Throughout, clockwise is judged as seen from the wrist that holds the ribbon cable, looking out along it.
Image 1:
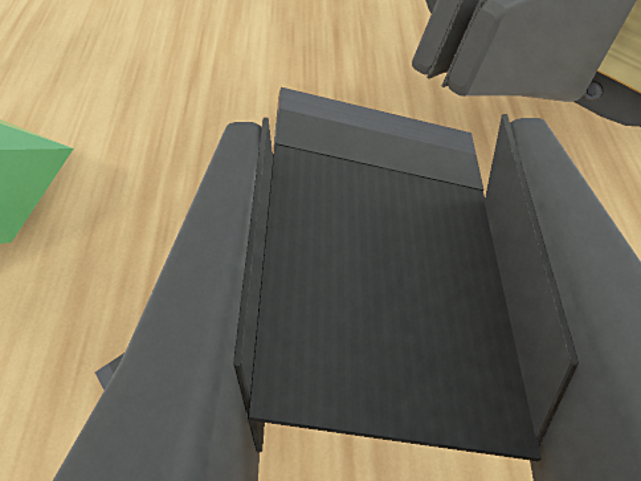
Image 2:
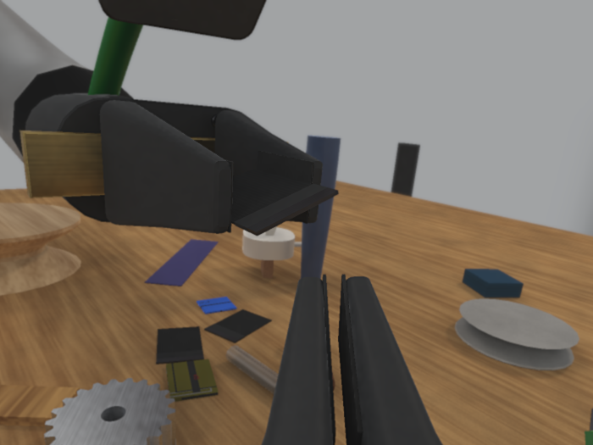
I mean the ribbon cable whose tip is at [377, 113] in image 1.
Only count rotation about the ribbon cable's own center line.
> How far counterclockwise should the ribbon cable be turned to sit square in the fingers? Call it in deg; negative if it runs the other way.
19.2
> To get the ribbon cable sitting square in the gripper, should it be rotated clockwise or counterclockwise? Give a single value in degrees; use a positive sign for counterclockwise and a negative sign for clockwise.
19.2
